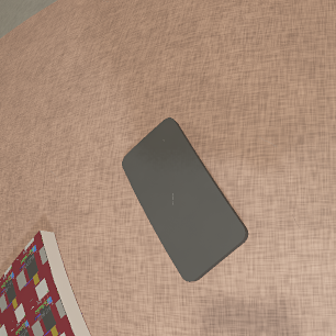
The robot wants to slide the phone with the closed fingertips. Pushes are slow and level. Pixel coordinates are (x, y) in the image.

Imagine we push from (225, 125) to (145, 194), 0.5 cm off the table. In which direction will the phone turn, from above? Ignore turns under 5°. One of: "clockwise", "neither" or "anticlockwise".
anticlockwise
